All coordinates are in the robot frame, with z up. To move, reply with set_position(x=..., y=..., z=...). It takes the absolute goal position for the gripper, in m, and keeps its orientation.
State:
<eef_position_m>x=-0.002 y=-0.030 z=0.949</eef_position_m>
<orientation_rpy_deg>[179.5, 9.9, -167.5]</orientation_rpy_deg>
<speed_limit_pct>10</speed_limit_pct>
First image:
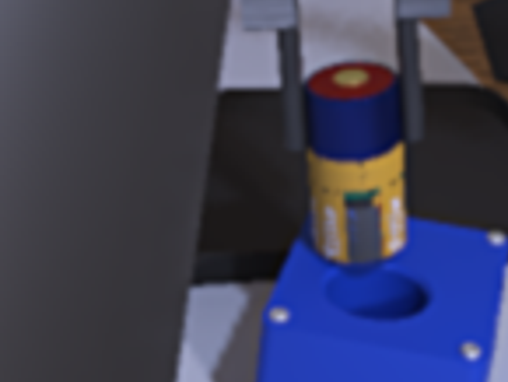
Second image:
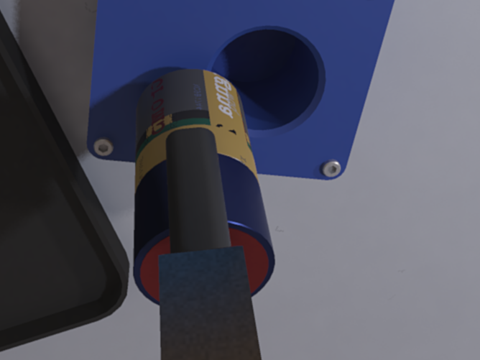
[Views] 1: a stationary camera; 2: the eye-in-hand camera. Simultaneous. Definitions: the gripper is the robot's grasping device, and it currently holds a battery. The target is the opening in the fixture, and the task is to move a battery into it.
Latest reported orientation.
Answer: [179.5, 9.9, -167.5]
